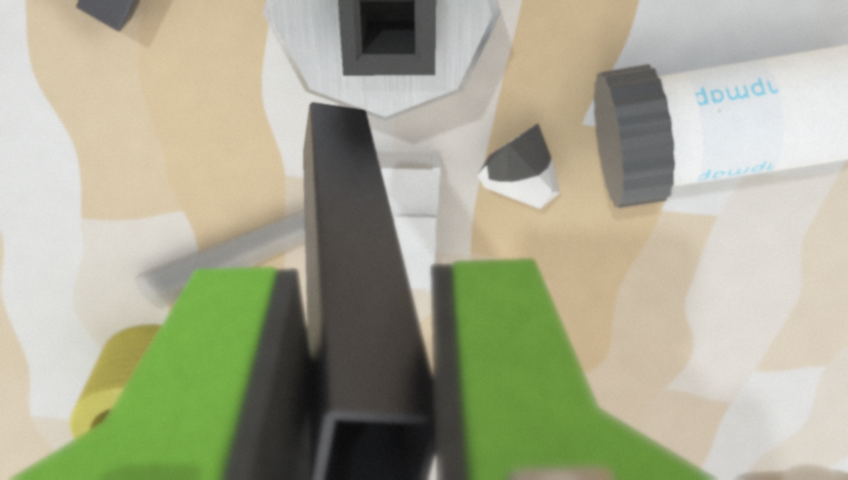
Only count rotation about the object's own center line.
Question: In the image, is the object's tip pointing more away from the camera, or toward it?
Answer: Away
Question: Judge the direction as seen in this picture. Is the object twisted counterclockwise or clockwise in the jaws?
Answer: Clockwise
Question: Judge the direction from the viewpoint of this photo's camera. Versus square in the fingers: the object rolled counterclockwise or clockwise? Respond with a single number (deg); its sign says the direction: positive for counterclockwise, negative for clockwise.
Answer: -13
